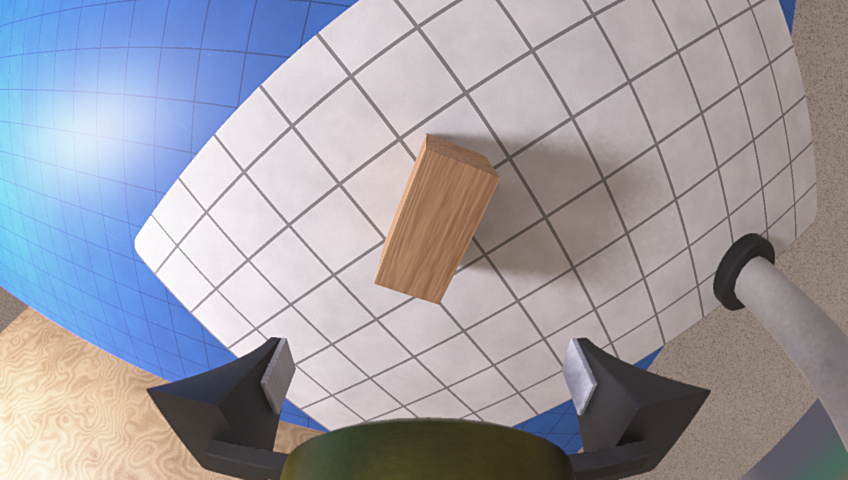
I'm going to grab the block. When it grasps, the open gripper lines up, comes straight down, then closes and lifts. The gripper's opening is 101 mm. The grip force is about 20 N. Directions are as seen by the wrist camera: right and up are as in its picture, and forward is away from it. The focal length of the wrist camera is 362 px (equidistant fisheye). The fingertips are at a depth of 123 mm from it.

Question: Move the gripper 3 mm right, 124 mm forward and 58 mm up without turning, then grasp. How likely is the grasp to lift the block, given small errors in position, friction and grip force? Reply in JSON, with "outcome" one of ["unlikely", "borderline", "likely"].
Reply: {"outcome": "likely"}

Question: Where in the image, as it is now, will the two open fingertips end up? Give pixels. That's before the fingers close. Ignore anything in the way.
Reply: (357, 216) and (503, 217)

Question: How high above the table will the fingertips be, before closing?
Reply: 27 mm

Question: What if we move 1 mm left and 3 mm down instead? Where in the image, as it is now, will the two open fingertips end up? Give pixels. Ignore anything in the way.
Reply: (289, 361) and (562, 362)

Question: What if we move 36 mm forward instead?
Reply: (318, 330) and (536, 330)

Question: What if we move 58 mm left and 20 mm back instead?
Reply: (142, 350) and (404, 381)

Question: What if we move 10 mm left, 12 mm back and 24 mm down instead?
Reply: (263, 420) and (544, 427)

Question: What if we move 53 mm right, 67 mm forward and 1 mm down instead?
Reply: (431, 319) and (605, 313)

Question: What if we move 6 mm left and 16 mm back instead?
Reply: (258, 366) and (566, 370)

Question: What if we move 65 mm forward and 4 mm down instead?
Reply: (333, 324) and (520, 325)
